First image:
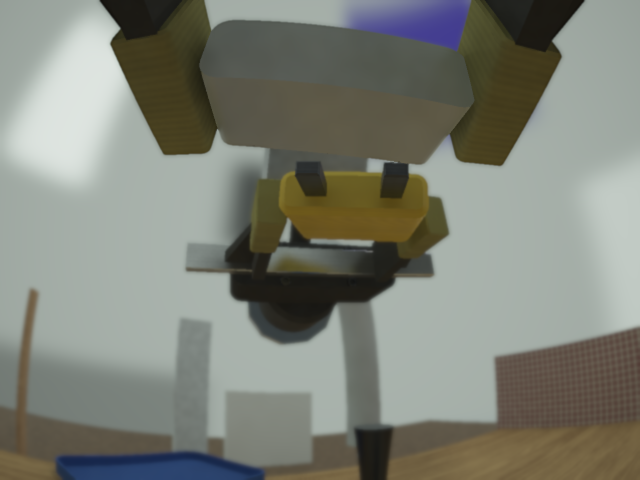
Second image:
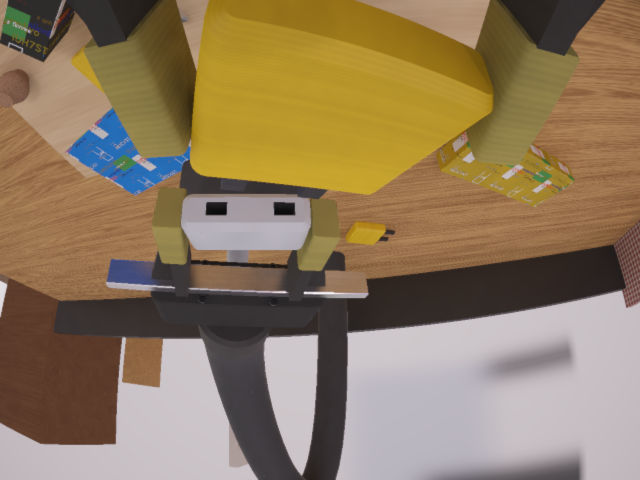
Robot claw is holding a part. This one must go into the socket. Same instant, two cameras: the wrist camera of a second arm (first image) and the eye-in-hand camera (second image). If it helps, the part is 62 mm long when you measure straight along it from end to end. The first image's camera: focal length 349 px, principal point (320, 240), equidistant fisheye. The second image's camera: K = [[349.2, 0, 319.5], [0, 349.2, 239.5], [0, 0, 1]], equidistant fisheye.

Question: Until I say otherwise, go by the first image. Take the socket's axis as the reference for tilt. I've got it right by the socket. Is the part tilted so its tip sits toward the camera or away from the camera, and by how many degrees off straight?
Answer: Tip toward the camera, 8°
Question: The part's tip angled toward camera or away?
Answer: toward
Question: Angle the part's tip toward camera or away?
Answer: away
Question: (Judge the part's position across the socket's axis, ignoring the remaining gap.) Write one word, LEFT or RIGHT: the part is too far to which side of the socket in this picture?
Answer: RIGHT
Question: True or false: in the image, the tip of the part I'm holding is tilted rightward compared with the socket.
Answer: False
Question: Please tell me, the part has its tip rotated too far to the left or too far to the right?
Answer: Too far to the left.
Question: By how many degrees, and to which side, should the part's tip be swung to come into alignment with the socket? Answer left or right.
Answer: 10 degrees, right
